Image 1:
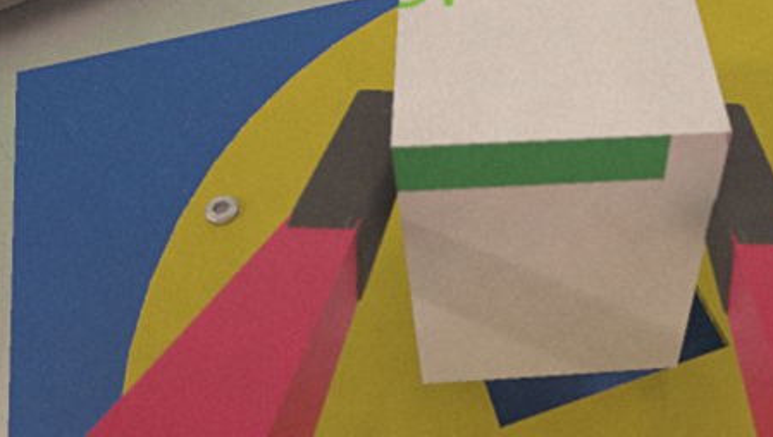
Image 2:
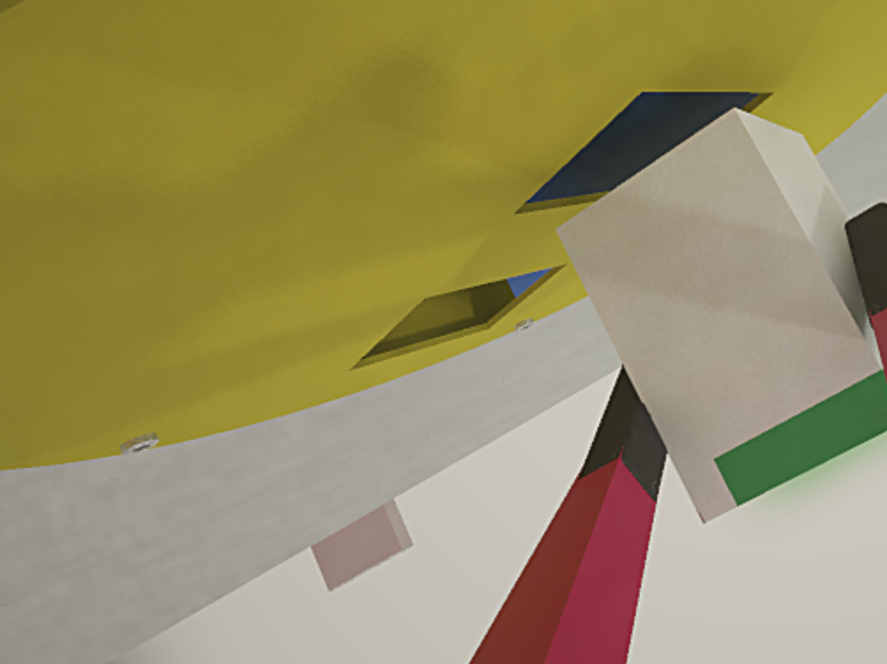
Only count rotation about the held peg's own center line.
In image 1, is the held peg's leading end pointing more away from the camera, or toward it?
Away
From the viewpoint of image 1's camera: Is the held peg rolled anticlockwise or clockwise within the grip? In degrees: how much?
Anticlockwise, 6°
